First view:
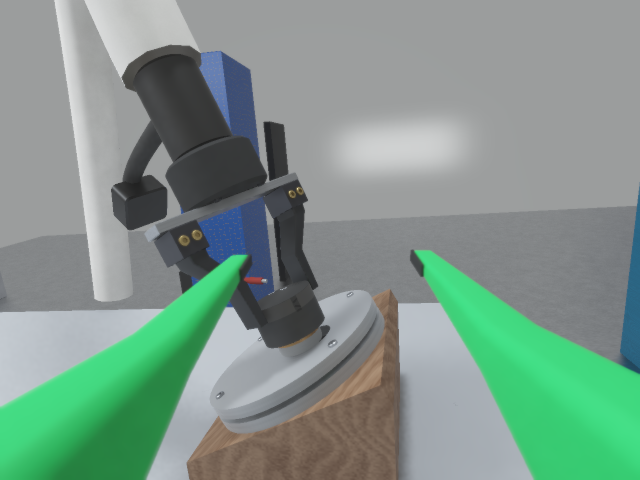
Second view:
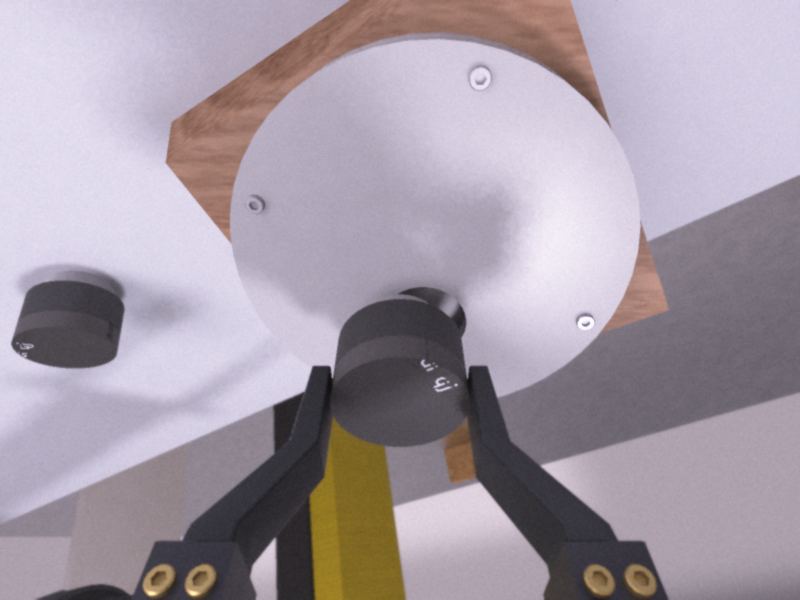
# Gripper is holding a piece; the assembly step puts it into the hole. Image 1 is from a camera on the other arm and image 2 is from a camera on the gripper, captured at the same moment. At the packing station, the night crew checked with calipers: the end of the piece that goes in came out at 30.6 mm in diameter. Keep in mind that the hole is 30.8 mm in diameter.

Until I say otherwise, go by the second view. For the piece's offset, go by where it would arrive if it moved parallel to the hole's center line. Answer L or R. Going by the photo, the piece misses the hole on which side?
L
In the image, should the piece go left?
No
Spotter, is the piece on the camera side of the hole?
No
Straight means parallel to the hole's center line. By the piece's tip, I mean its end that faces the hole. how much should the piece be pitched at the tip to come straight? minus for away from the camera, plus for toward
-5.0°
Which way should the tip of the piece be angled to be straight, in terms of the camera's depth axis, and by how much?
Away from the camera, 5.0°
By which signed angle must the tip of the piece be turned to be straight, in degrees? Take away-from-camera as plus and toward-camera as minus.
+5.0°
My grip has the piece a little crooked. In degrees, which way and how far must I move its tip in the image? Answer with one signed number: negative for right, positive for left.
-4.9°
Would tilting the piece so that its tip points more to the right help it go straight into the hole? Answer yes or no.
yes
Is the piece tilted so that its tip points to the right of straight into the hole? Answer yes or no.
no
